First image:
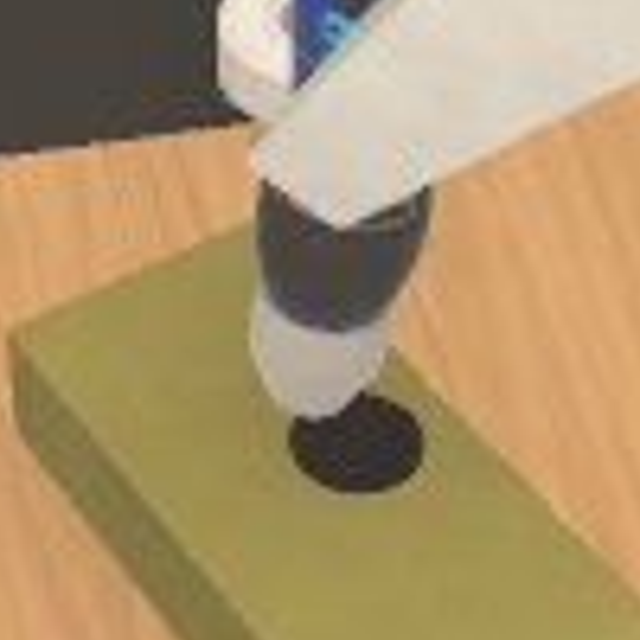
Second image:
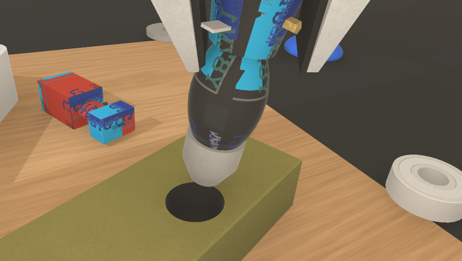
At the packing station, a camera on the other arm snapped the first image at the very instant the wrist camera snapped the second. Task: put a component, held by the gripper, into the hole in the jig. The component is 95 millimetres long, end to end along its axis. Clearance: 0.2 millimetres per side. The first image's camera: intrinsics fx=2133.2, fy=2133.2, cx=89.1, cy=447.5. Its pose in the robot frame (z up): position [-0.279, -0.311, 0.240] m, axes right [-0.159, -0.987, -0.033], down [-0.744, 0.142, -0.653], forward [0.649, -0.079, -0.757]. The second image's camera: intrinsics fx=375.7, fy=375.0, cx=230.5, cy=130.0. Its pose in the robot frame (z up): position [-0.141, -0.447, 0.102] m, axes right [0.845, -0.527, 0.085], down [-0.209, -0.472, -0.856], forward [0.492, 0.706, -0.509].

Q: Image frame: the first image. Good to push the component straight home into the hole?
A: No. Swing the component's top 6° left and 8° to the near side, pivoting on its leading end. Move the component 7.1 mm right and 4.6 mm to the near side. Then slide it straight in.
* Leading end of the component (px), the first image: (306, 392)
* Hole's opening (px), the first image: (356, 441)
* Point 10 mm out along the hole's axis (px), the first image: (361, 391)
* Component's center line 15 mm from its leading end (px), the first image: (324, 305)
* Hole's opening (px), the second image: (195, 200)
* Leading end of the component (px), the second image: (205, 175)
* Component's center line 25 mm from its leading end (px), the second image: (223, 111)
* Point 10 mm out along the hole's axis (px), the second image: (196, 175)
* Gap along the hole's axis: 4.0 mm
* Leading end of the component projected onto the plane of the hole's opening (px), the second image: (205, 184)
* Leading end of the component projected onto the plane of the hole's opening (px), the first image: (305, 412)
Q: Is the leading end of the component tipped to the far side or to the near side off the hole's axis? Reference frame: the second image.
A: Far side
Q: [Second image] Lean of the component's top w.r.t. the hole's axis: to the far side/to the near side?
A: Near side
